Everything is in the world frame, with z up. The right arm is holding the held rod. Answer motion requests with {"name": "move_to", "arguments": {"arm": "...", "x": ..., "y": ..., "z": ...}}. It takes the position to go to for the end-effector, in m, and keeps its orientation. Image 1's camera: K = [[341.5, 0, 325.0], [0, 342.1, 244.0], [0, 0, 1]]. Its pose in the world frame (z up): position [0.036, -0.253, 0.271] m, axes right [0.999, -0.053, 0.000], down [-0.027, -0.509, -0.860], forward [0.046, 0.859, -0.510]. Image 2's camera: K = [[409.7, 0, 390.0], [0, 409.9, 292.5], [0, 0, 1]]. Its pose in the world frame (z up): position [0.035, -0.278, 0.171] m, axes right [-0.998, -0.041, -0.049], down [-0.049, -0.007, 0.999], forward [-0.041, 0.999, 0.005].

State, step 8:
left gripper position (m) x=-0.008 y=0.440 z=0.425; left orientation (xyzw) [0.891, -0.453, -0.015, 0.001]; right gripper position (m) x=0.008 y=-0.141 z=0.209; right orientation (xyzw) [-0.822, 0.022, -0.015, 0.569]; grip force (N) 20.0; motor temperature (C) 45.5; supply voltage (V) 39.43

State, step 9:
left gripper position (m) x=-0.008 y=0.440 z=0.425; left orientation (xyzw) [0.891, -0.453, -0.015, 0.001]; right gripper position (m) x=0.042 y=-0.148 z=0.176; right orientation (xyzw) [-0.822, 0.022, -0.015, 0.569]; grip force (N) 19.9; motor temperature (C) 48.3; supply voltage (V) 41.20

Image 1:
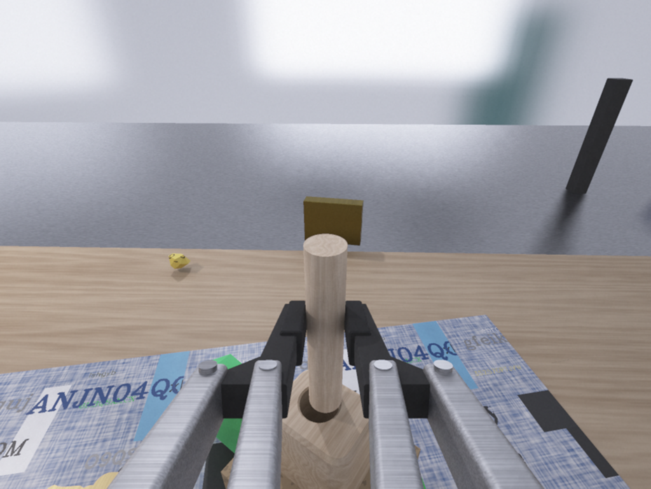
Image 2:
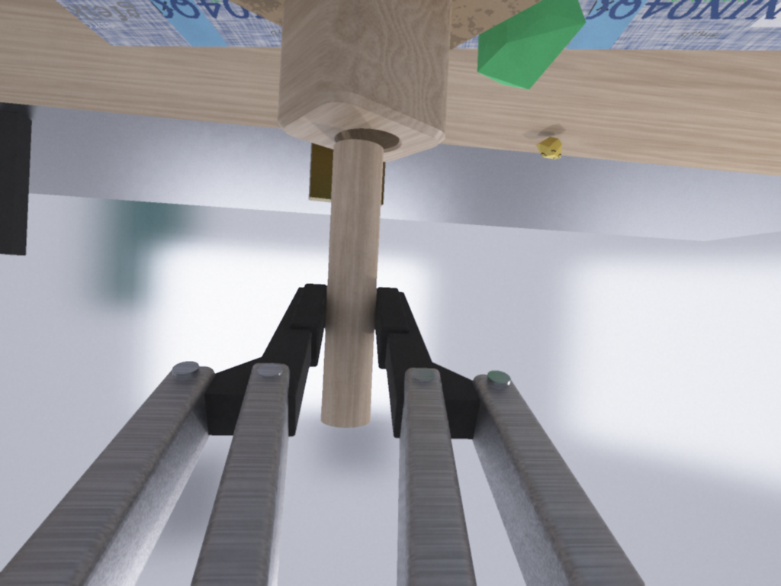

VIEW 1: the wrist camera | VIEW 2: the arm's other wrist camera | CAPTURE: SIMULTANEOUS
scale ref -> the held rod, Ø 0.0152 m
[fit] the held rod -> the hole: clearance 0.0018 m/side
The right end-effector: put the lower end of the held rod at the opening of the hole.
{"name": "move_to", "arguments": {"arm": "right", "x": 0.039, "y": -0.149, "z": 0.174}}

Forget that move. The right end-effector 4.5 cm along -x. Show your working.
Now at x=0.042 y=-0.148 z=0.176
Move by x=-0.045 y=0.000 z=0.000
x: 0.042 - 0.045 = -0.003
y: -0.148 + 0.000 = -0.148
z: 0.176 + 0.000 = 0.176
Answer: {"name": "move_to", "arguments": {"arm": "right", "x": -0.003, "y": -0.148, "z": 0.176}}

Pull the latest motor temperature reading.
48.3 C
